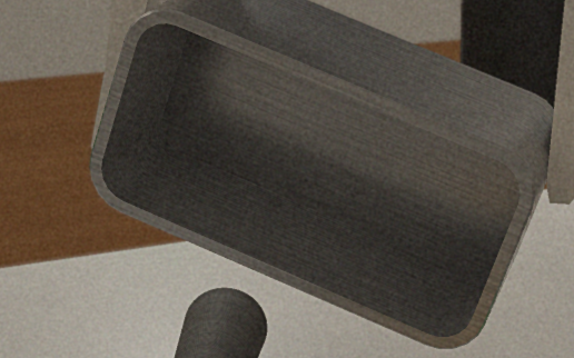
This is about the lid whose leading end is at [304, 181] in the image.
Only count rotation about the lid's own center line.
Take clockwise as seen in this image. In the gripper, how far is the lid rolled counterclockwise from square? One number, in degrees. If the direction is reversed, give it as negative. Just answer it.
-20
